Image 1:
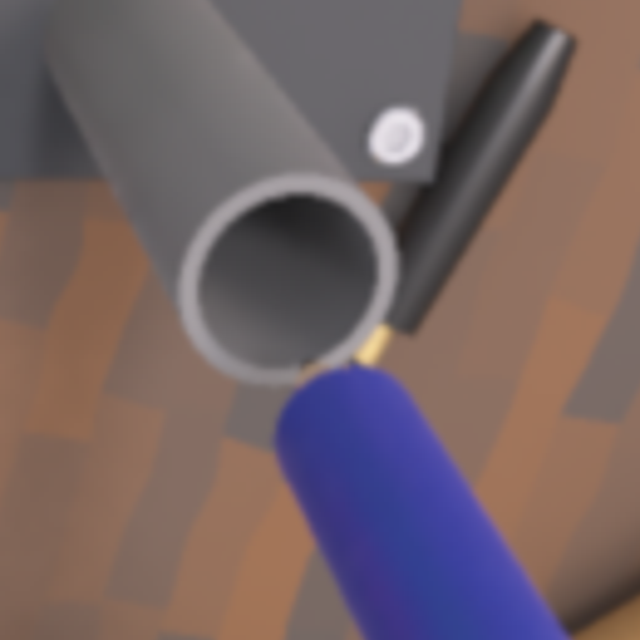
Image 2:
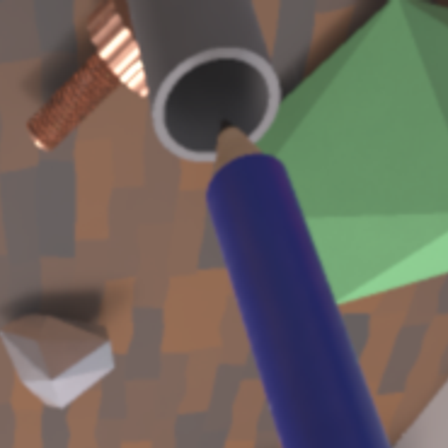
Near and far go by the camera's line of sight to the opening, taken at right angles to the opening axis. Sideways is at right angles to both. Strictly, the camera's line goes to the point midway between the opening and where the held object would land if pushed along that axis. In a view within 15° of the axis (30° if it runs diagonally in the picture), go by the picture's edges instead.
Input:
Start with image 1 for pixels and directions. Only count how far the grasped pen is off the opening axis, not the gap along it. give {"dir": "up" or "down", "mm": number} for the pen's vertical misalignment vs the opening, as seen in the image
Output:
{"dir": "down", "mm": 3}

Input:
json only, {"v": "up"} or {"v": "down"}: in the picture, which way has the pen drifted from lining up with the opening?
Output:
{"v": "down"}

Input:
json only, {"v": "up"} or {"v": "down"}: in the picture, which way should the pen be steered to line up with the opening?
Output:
{"v": "up"}

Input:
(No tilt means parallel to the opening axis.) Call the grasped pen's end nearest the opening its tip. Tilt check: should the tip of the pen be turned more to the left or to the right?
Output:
left

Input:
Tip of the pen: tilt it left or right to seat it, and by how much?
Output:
Left by 3°

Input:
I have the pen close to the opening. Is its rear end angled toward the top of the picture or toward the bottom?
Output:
Top
